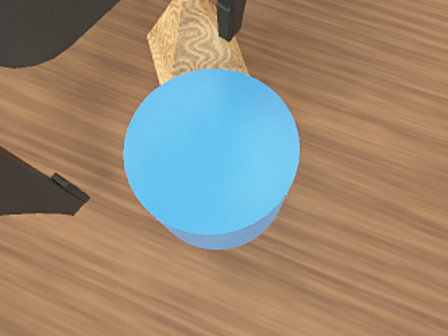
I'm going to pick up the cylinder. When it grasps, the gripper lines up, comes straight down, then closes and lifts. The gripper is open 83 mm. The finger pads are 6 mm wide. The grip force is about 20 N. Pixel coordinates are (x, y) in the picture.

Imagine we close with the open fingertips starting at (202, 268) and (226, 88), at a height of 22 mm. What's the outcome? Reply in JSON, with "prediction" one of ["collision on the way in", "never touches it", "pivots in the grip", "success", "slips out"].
{"prediction": "success"}
